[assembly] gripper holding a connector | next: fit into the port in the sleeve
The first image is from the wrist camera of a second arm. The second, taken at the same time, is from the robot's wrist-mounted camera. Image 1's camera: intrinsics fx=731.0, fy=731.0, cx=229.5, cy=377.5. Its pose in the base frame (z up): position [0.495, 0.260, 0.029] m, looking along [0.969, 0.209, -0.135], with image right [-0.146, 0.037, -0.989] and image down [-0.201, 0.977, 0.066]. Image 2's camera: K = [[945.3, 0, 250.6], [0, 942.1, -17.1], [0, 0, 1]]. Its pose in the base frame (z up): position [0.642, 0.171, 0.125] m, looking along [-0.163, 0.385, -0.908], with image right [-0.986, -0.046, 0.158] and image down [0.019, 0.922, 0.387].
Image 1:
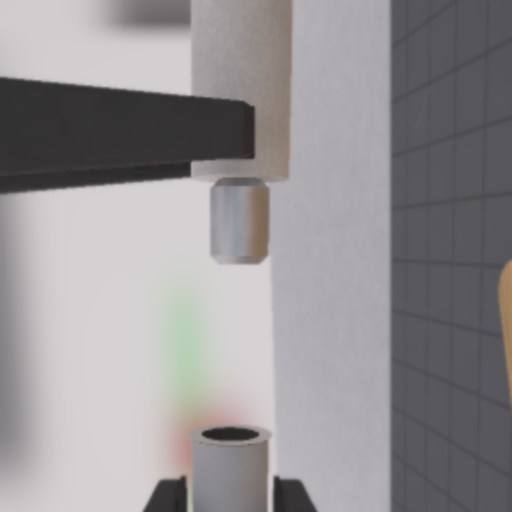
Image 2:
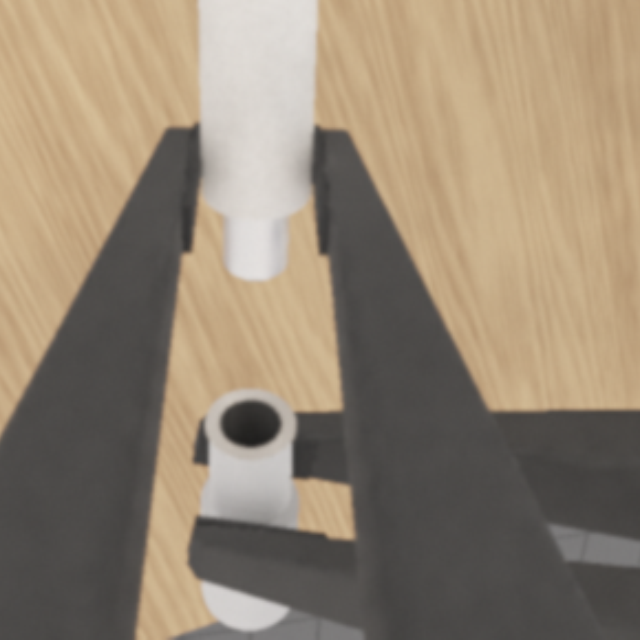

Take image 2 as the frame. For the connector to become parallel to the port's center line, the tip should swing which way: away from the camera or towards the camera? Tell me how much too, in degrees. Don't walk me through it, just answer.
0°
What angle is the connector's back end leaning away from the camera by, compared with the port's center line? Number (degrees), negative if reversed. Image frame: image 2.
0
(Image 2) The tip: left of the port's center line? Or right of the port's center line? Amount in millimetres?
Right, 1 mm
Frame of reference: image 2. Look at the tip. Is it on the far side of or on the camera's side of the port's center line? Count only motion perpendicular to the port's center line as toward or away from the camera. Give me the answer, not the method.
Far side
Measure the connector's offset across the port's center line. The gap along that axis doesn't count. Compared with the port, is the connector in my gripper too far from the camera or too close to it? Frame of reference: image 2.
It's too far from the camera.
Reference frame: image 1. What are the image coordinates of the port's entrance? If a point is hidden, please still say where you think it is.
(230, 434)
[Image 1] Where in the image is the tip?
(239, 264)
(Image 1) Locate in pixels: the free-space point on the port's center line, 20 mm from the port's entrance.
(231, 321)
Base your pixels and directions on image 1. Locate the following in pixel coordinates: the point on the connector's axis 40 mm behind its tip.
(241, 11)
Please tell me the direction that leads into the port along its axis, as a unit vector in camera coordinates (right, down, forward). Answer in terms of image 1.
[-0.01, 0.99, 0.17]
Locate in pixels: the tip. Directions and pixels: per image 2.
(255, 267)
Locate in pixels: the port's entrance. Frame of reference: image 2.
(250, 423)
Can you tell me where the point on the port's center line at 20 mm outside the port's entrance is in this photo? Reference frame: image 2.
(251, 324)
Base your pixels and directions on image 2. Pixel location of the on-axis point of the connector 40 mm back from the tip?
(257, 28)
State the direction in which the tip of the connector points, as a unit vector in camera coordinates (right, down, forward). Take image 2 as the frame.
[-0.01, 0.94, 0.34]
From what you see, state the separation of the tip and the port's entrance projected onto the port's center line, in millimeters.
30 mm
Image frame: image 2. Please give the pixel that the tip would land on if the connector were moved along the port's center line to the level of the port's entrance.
(253, 416)
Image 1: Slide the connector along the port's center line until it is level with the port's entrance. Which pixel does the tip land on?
(238, 435)
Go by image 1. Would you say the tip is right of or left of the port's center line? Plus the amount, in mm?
Right, 1 mm
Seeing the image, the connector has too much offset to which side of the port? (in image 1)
The right
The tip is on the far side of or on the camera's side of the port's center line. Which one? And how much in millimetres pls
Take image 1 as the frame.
Camera's side, 1 mm
